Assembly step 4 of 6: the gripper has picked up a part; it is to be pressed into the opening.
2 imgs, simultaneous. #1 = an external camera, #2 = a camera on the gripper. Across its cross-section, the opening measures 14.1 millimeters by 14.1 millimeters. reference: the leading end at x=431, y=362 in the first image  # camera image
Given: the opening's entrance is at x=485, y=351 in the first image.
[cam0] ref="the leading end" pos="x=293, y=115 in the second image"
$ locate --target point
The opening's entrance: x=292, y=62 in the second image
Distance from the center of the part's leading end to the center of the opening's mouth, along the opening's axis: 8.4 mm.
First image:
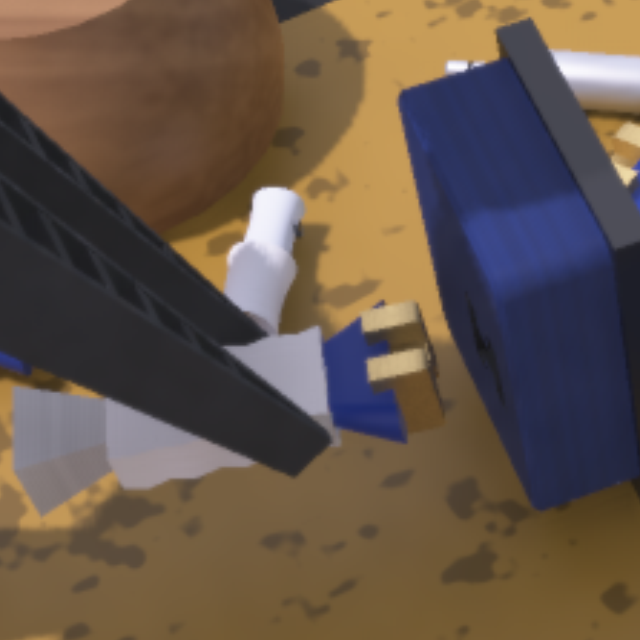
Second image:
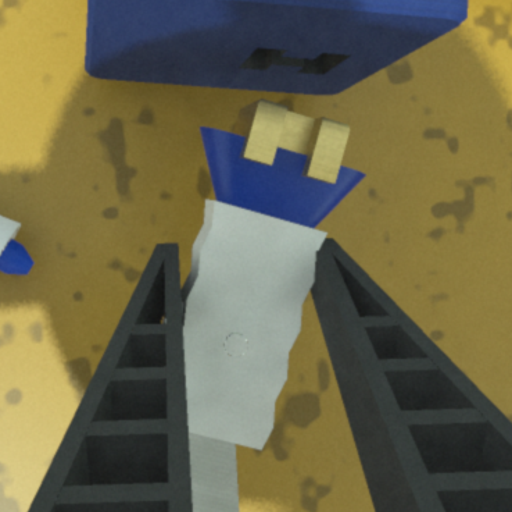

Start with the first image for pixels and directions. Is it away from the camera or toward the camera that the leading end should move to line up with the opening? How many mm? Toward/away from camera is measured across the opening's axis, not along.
1.3 mm away
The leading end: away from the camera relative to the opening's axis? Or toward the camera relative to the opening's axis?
Toward
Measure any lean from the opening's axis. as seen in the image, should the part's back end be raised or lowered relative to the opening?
it should be lowered.
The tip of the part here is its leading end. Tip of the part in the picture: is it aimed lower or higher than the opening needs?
lower
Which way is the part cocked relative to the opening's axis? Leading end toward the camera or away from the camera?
Toward
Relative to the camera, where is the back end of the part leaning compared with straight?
Away from the camera
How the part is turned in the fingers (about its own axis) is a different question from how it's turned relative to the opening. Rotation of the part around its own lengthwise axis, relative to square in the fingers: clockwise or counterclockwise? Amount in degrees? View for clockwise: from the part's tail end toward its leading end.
7° clockwise
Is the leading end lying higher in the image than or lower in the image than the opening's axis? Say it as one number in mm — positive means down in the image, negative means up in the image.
-1.1
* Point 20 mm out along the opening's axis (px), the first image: x=360, y=394
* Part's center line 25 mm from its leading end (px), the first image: x=268, y=398
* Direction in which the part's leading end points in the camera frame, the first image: [0.98, -0.22, 0.03]
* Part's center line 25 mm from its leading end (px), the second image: x=248, y=276
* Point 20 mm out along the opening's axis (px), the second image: x=286, y=193
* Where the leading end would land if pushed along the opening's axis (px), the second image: x=295, y=59
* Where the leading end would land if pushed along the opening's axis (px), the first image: x=484, y=344
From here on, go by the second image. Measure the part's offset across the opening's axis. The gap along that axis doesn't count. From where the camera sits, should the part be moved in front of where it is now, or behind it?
behind
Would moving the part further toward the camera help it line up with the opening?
No
